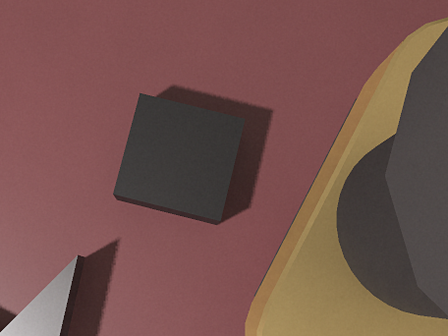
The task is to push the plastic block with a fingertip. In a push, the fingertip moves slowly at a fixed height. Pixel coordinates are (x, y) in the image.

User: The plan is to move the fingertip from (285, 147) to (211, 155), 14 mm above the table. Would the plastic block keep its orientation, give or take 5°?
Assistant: Yes.

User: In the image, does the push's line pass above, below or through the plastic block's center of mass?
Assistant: Through it

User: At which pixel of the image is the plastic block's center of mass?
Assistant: (179, 160)

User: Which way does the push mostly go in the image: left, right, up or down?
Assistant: left
